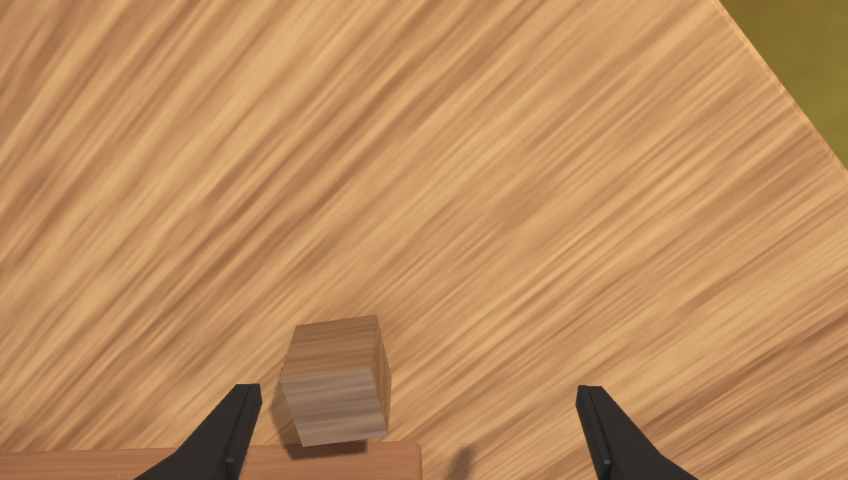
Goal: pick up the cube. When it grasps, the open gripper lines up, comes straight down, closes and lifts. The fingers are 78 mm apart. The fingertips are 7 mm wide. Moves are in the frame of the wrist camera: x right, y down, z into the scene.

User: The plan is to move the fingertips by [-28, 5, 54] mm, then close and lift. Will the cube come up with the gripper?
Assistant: Yes.

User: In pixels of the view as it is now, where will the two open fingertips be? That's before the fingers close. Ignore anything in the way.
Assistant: [219, 368] and [453, 370]

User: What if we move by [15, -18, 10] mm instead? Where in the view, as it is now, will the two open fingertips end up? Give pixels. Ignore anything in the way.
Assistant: [327, 316] and [623, 318]

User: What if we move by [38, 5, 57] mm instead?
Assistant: [416, 368] and [647, 369]

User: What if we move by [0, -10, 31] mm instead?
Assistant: [288, 334] and [551, 336]

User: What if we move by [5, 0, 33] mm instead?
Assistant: [307, 365] and [566, 367]

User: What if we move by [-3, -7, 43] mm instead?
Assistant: [287, 338] and [535, 340]

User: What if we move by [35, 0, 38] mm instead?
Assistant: [406, 362] and [660, 364]

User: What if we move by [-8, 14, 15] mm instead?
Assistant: [245, 432] and [532, 433]
